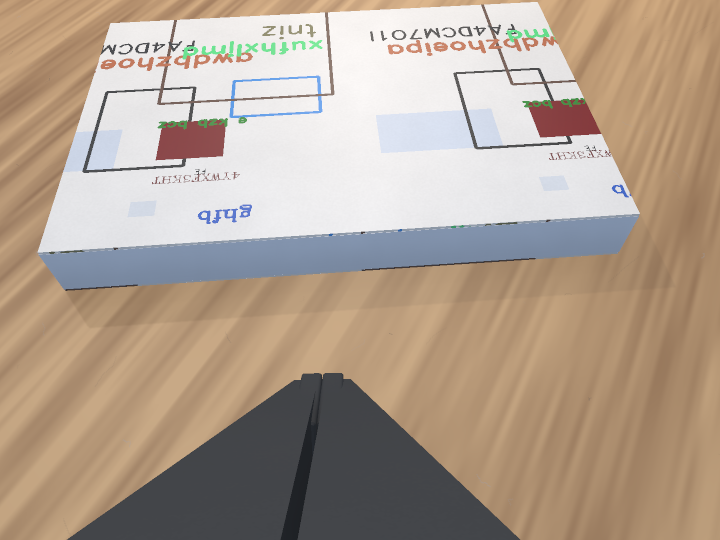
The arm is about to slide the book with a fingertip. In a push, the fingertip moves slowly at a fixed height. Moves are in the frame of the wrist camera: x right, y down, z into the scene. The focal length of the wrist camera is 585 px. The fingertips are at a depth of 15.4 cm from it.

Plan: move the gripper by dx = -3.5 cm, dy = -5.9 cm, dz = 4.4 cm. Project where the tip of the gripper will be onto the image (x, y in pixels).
[229, 195]

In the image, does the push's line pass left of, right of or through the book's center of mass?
Left of it

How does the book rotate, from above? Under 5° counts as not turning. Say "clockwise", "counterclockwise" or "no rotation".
clockwise
